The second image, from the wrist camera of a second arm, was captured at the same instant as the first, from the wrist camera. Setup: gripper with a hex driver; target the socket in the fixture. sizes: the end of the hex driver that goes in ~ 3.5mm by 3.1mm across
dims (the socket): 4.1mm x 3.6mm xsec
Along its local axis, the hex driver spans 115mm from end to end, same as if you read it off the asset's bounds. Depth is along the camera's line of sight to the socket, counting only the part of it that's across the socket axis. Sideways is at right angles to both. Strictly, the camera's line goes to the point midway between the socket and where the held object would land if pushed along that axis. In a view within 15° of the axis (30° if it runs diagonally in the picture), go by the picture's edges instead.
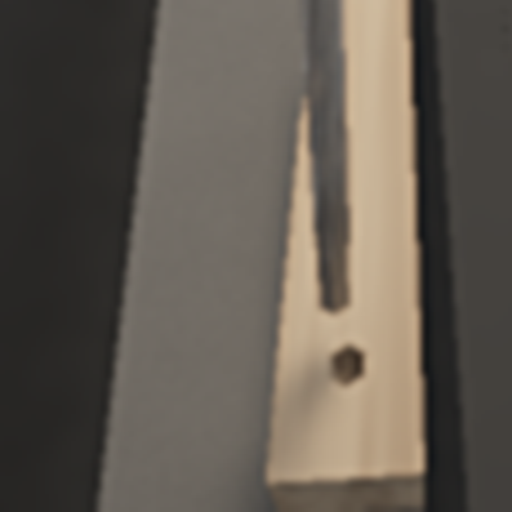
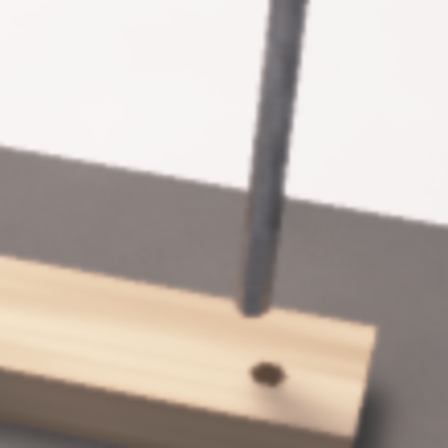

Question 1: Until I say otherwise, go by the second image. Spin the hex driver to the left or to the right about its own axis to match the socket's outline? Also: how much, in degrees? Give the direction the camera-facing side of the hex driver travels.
Hard to tell from this view: somewhere between 20 deg left and 9 deg right. I'd look again from closer, or from another side.
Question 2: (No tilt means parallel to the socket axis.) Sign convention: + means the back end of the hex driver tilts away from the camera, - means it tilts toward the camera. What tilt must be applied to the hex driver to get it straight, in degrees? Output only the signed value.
-8
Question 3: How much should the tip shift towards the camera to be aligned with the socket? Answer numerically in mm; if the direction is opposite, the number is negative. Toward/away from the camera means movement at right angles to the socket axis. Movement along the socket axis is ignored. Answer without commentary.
0.0
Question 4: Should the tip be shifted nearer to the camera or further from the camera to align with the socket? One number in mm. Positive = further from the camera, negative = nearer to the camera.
0.0
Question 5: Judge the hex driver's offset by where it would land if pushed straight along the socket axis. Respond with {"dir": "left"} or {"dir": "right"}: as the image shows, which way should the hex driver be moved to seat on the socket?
{"dir": "right"}
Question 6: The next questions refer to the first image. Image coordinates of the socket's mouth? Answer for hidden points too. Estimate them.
[347, 365]
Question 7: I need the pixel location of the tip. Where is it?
[334, 298]
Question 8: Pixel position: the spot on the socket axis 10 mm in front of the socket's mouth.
[331, 313]
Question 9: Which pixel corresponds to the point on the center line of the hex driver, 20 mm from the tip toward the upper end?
[329, 177]
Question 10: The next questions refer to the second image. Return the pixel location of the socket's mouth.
[268, 374]
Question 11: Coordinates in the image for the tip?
[251, 310]
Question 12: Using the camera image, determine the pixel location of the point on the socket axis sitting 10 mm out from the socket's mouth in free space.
[279, 296]
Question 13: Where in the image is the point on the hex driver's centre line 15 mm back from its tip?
[268, 175]
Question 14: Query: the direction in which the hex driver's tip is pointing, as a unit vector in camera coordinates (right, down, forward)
[-0.05, 0.86, 0.51]
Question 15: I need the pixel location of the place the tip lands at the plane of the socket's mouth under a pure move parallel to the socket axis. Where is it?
[244, 370]
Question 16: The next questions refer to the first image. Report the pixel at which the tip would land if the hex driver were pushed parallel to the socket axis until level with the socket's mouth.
[347, 338]
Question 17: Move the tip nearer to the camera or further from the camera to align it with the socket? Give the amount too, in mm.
2.4 mm nearer
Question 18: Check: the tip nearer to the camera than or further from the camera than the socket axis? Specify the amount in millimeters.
2.4 mm further
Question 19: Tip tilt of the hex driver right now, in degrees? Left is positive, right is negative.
+8°
